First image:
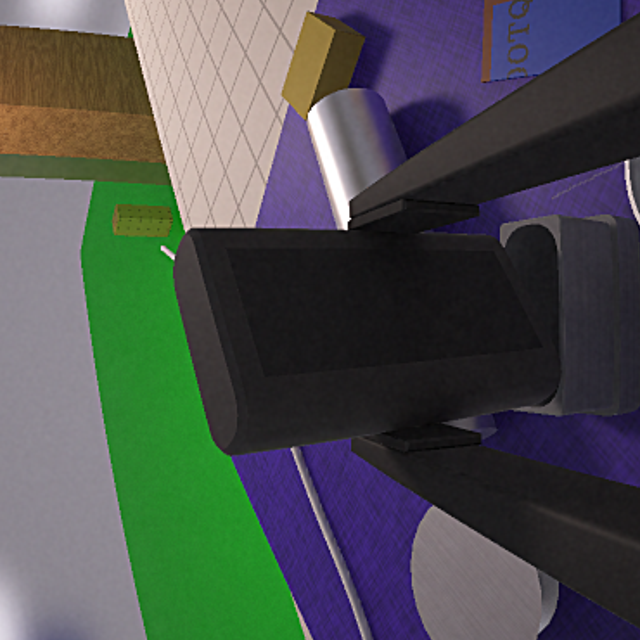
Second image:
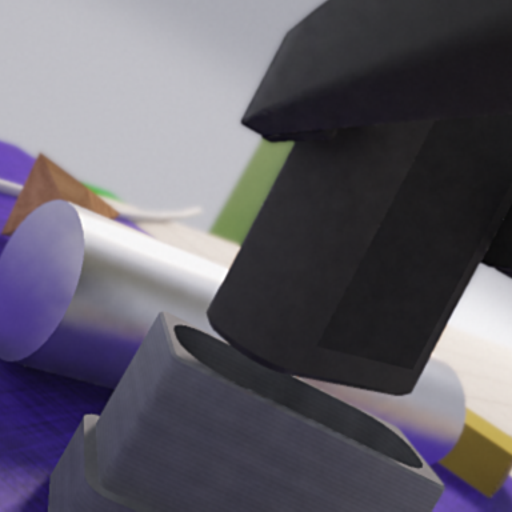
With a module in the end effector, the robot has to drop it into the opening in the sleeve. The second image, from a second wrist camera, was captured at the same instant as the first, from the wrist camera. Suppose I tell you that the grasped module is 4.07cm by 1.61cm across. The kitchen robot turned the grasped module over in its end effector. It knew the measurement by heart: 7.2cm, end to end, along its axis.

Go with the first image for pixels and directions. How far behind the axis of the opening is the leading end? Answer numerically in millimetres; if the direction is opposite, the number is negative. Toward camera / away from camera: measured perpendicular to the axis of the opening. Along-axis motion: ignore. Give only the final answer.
+1.5
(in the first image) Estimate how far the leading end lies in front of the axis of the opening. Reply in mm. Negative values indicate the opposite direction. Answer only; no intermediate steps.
-1.5
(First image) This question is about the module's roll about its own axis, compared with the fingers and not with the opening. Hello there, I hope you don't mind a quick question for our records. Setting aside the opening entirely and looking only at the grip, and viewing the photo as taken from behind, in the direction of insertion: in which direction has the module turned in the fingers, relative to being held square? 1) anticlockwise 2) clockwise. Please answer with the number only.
1
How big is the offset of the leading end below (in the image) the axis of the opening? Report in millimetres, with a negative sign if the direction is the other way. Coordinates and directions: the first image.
+0.4
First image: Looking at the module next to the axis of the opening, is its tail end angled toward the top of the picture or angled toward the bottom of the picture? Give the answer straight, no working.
down
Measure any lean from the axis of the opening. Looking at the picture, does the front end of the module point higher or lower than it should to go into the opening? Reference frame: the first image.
higher
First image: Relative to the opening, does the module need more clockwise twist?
Yes.
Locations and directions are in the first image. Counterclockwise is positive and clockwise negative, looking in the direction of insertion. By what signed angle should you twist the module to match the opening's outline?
-32°
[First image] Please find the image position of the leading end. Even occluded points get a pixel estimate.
(511, 317)
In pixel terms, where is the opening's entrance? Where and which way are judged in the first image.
(531, 315)
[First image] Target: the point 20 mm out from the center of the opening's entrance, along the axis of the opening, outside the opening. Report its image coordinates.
(467, 315)
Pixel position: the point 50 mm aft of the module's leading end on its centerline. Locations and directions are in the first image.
(319, 329)
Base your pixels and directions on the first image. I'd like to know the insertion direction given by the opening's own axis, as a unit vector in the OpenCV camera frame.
[0.90, 0.00, 0.43]
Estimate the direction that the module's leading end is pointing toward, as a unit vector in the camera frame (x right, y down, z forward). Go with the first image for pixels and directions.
[0.90, -0.04, 0.44]
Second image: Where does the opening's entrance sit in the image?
(299, 395)
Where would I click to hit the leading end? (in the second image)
(312, 360)
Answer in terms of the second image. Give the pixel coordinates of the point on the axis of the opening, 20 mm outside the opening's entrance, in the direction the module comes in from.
(368, 275)
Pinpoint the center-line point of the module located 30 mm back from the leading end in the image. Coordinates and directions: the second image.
(408, 177)
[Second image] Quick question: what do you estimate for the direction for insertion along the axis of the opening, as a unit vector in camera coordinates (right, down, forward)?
[-0.50, 0.87, 0.02]
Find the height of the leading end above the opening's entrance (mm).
5.0 mm
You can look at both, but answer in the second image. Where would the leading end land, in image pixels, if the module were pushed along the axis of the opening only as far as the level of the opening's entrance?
(295, 390)
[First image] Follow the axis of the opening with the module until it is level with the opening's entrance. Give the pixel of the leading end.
(526, 317)
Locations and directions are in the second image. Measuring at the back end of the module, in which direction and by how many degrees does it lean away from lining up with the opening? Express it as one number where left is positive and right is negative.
+2°
